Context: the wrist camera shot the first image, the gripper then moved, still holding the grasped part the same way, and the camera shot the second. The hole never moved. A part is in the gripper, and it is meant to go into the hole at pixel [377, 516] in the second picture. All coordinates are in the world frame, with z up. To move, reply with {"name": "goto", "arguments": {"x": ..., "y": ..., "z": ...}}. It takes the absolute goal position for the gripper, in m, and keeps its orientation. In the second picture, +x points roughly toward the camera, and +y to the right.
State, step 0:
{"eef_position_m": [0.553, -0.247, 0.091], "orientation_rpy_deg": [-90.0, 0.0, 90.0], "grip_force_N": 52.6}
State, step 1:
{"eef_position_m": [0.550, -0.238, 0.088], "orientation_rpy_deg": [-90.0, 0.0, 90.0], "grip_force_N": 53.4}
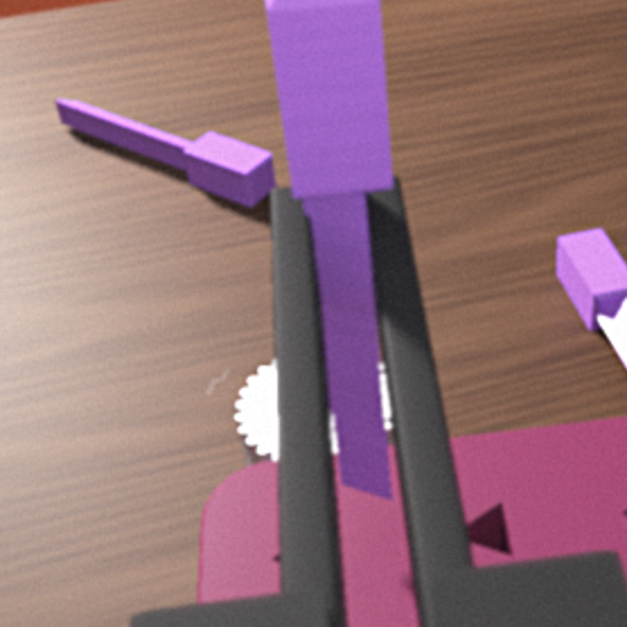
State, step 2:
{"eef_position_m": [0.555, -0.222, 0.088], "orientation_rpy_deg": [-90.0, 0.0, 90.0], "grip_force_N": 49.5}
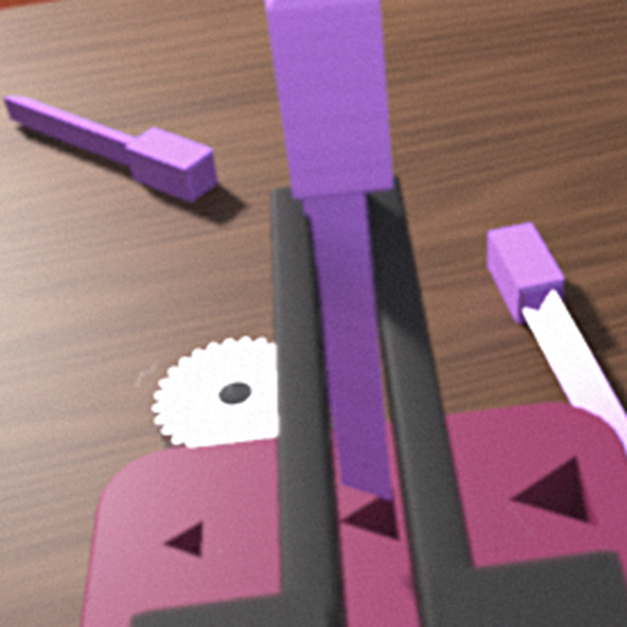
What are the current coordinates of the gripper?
[0.555, -0.222, 0.088]
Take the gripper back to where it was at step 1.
{"name": "goto", "arguments": {"x": 0.550, "y": -0.238, "z": 0.088}}
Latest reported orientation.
[-90.0, 0.0, 90.0]
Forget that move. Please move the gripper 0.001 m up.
{"name": "goto", "arguments": {"x": 0.555, "y": -0.222, "z": 0.089}}
